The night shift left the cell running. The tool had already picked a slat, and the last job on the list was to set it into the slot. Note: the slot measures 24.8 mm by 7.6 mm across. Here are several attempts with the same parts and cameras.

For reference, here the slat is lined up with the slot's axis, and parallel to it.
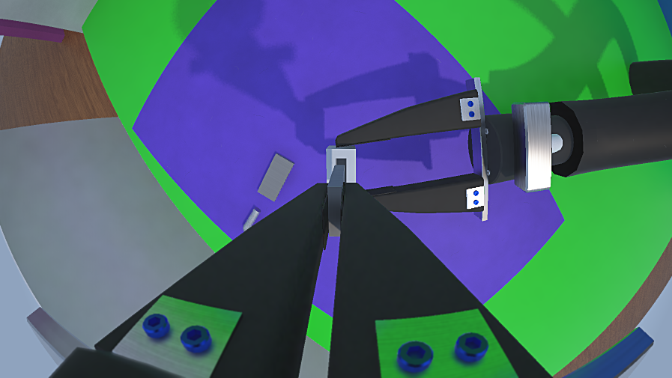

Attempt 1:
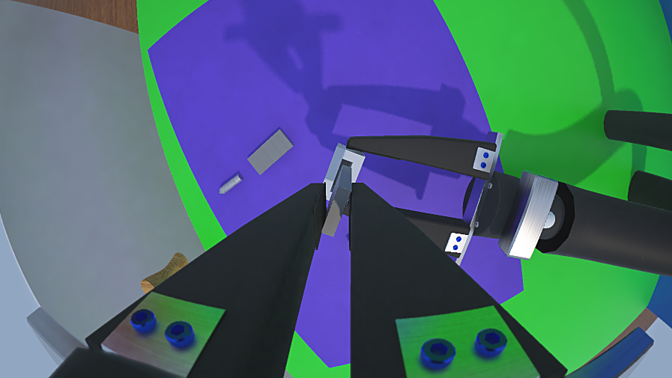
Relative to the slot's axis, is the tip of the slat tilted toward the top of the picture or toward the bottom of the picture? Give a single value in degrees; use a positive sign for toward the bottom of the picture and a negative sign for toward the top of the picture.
0

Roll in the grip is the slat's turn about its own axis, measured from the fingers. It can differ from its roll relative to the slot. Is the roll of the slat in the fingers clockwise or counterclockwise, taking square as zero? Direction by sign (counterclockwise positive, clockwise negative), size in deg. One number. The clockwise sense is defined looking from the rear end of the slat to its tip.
-21

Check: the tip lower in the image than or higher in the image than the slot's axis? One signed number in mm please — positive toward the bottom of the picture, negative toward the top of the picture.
0

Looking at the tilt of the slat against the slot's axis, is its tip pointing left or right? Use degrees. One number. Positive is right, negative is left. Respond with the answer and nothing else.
0

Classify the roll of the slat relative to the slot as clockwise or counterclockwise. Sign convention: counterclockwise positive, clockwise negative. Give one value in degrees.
0
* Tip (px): [340, 183]
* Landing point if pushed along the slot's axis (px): [341, 177]
